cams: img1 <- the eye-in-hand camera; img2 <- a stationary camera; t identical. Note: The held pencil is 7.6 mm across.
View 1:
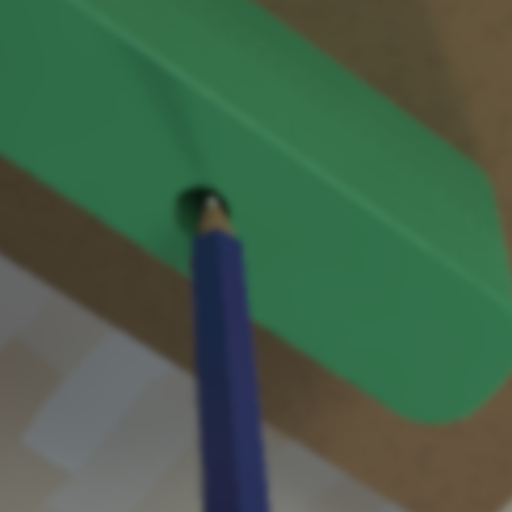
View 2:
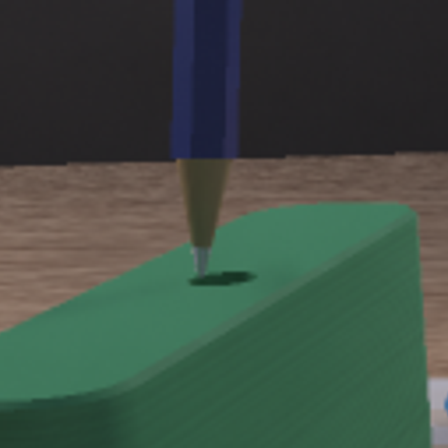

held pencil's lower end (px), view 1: (211, 199)
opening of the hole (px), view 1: (201, 212)
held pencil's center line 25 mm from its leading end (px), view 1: (219, 300)
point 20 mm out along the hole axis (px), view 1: (184, 272)
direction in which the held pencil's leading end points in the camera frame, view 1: [-0.13, -0.58, 0.80]
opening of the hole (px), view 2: (222, 279)
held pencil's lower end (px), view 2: (201, 277)
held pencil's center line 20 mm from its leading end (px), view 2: (205, 104)
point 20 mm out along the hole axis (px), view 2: (207, 106)
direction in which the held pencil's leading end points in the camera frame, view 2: [-0.02, 1.00, 0.05]
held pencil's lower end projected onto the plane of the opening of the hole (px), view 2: (201, 279)
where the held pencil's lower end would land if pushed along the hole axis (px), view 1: (211, 198)
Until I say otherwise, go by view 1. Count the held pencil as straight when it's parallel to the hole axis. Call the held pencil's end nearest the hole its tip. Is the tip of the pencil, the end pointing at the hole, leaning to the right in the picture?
No
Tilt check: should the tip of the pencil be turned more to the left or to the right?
right
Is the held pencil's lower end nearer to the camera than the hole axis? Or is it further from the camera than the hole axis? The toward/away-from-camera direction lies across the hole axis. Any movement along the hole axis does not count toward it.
nearer
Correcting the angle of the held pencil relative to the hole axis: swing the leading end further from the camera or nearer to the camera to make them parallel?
further
